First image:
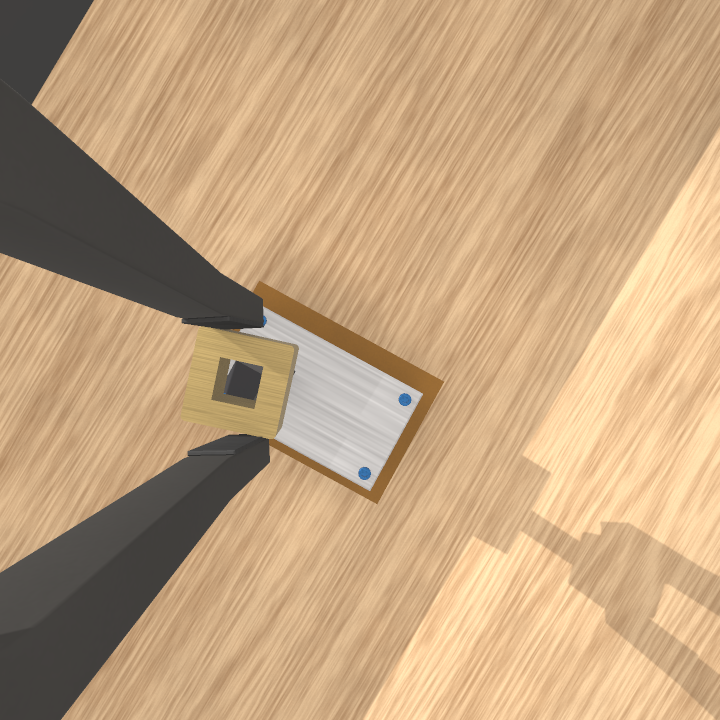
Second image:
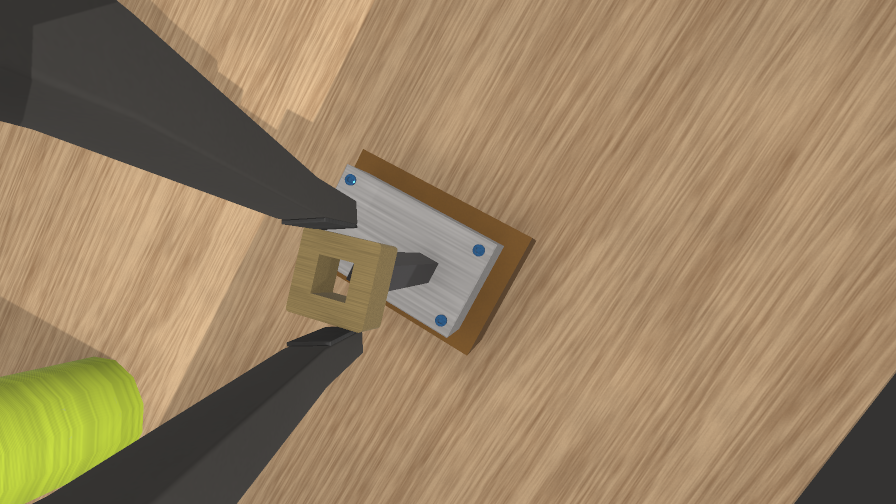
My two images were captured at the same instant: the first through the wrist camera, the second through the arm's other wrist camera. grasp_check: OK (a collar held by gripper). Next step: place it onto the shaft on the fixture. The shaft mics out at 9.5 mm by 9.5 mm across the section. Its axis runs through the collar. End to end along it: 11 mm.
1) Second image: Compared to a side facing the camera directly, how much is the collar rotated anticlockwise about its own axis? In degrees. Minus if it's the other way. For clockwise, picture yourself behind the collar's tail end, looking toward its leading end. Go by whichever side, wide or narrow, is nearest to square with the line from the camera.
-13
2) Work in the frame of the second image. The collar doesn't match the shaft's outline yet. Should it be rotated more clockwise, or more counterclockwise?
It should be rotated more clockwise.
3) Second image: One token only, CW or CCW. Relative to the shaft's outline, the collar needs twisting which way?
CW
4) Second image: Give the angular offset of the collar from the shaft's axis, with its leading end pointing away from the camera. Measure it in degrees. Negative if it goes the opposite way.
-1
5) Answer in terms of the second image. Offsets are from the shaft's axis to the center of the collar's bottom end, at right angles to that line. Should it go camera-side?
Yes.
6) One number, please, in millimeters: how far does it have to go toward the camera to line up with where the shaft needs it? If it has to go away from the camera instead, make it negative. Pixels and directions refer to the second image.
+2.3 mm
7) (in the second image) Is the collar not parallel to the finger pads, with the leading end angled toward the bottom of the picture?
Yes
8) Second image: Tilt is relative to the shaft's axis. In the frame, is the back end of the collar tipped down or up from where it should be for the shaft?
up
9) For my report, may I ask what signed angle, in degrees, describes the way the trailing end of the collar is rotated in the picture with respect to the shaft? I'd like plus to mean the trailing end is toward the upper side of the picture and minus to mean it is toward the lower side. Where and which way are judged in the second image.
+4°
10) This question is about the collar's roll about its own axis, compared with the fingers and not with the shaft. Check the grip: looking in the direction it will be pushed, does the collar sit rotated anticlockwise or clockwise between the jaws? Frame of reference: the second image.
It sits rotated clockwise between the jaws.
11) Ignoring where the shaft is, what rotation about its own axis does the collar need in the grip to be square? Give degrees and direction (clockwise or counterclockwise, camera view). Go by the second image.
15° counterclockwise
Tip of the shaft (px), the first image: [242, 383]
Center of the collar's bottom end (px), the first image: [247, 378]
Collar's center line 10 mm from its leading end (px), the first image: [238, 382]
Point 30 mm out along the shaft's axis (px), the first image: [206, 390]
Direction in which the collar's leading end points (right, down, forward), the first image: [-0.03, -0.06, 1.00]
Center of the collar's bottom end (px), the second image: [352, 278]
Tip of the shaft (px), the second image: [365, 272]
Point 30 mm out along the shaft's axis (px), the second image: [308, 278]
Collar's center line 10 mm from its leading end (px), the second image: [334, 278]
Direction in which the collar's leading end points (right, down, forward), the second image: [0.28, 0.05, 0.96]
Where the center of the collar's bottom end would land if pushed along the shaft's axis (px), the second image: [358, 277]
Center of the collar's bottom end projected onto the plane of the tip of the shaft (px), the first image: [250, 377]
